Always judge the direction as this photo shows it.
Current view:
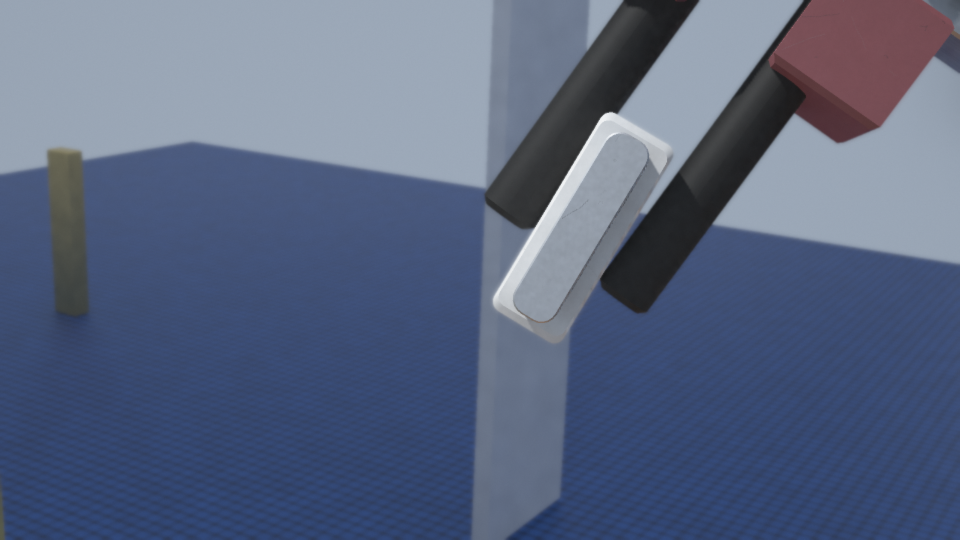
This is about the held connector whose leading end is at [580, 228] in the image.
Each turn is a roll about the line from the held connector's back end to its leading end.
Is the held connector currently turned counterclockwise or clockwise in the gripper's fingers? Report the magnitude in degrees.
5 deg counterclockwise
